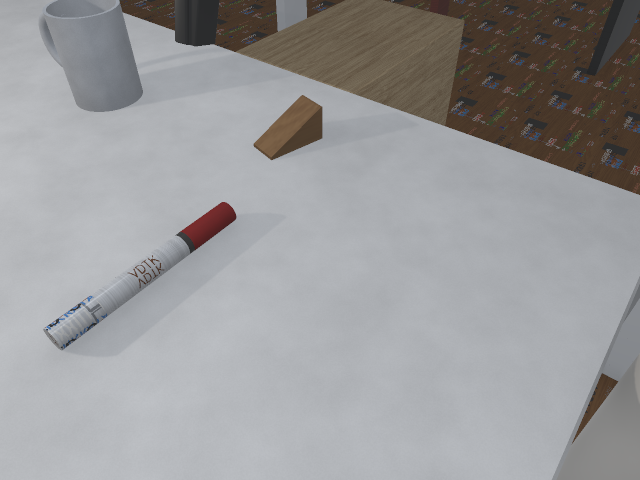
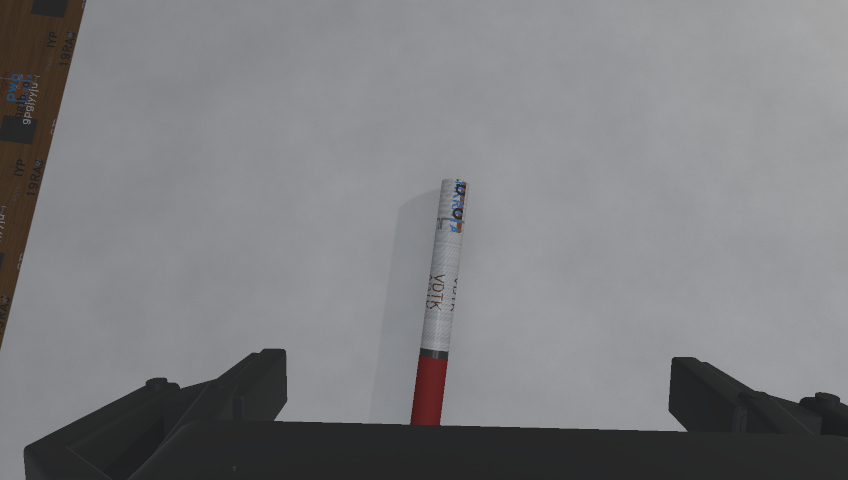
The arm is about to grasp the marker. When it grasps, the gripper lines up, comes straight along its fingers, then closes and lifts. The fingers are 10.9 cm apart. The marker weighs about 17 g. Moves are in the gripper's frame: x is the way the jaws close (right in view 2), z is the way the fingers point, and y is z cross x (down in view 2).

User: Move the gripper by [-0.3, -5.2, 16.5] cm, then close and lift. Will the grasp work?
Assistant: Yes

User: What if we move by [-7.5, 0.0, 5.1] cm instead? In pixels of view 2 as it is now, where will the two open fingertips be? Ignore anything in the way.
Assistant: [133, 322] and [414, 328]
